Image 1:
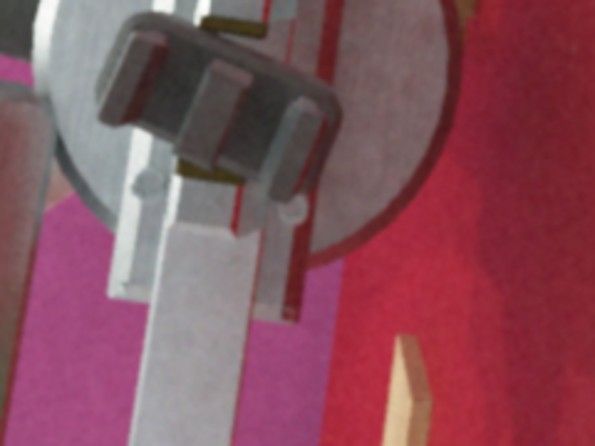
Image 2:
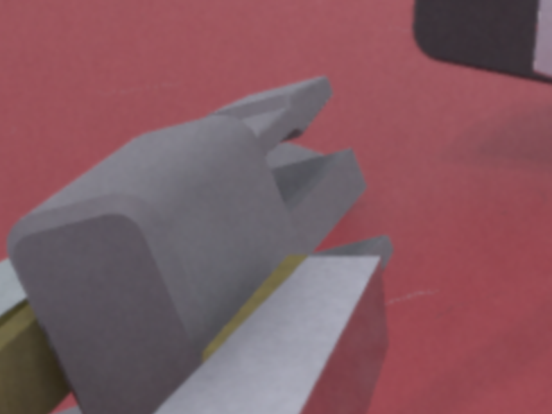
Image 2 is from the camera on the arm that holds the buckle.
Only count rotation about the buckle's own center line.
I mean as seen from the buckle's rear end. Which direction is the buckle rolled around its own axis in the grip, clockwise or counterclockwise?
Counterclockwise
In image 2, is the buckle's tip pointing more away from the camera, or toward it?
Away
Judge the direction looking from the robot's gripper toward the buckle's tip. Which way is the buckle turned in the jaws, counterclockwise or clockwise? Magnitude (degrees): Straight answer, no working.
Counterclockwise, 15°
